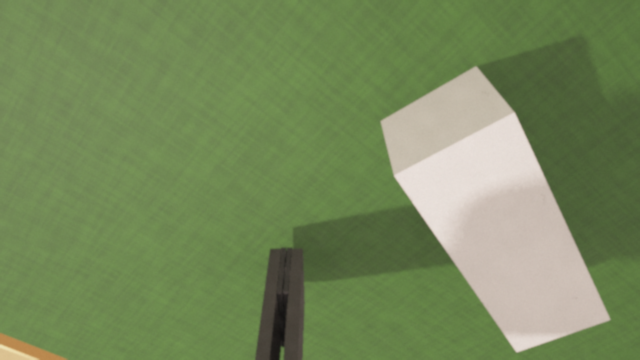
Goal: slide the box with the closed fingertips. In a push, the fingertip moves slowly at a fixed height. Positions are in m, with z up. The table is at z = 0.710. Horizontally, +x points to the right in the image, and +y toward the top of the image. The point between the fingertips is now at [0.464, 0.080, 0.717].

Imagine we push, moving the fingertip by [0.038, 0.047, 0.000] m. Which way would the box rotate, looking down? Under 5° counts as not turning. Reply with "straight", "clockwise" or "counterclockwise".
clockwise

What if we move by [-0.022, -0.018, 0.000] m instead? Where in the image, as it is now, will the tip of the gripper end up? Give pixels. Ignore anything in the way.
[223, 312]
